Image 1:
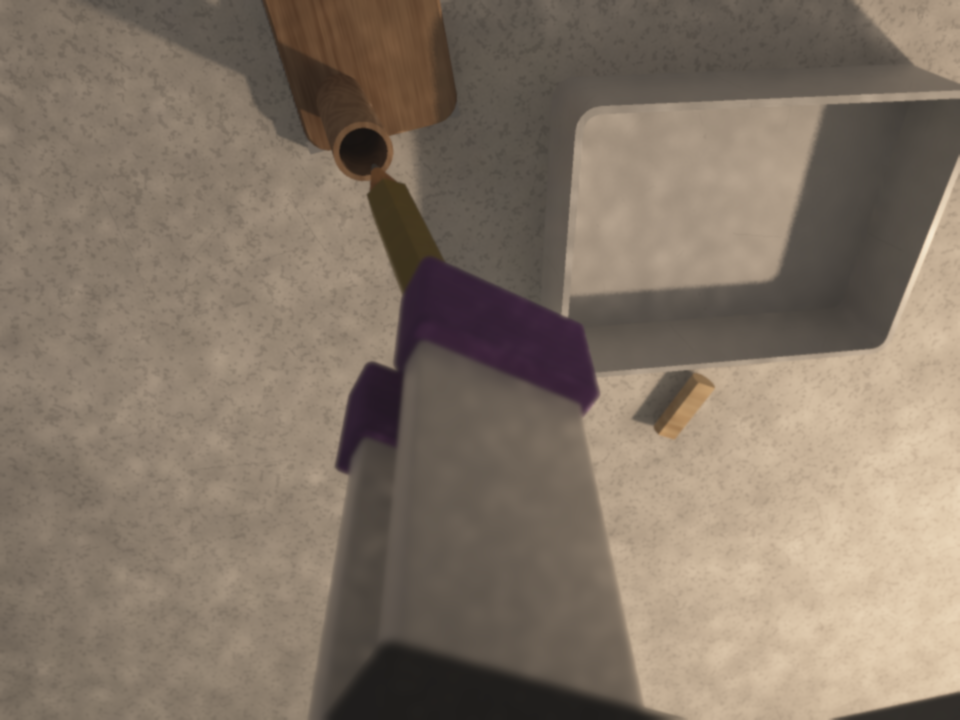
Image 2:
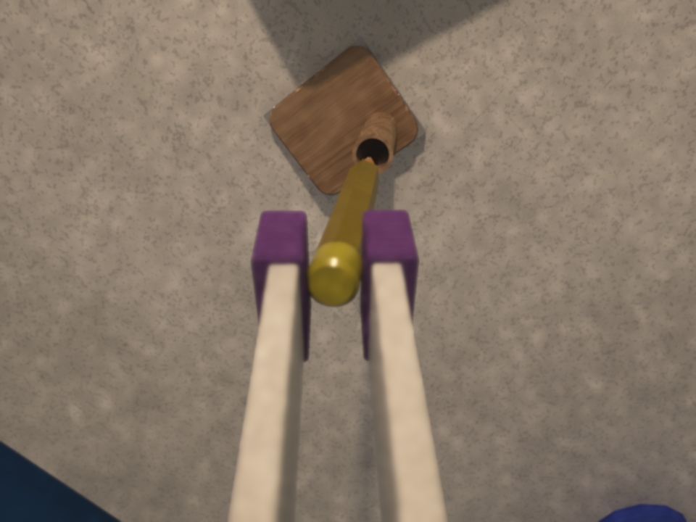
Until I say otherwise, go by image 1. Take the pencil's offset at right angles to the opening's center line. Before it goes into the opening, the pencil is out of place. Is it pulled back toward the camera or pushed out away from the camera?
Pushed out
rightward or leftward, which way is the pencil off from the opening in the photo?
rightward
